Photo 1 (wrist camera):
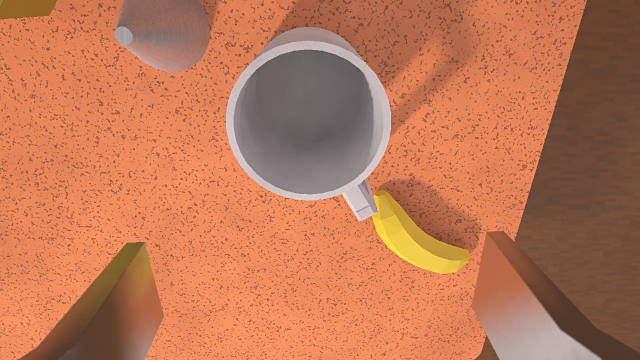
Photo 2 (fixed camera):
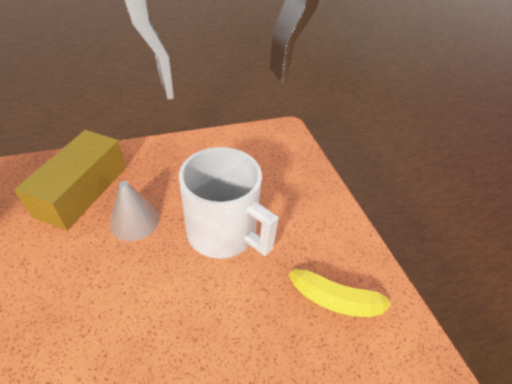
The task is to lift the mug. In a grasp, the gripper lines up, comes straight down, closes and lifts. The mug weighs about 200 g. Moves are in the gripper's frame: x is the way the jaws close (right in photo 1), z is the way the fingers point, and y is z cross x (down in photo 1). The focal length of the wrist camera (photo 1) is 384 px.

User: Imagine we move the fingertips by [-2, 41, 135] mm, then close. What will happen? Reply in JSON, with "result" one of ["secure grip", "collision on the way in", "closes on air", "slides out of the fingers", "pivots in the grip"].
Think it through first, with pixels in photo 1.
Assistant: Open fingertips: [247, 185] and [377, 182]
Their height above the table: 48 mm
Way in: clear.
The fingers overlap it by 37 mm from their tips.
Width at the pads: 33 mm
Once gripped, the pads press on it head-on.
Weight: about 200 g
Center of mass: [314, 111], 42 mm horizontally from the middle of where it's gripped
The pads can hold that.
Answer: {"result": "secure grip"}

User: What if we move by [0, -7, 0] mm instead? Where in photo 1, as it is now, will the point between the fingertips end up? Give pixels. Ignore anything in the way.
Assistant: [317, 252]

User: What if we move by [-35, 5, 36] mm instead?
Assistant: [211, 221]
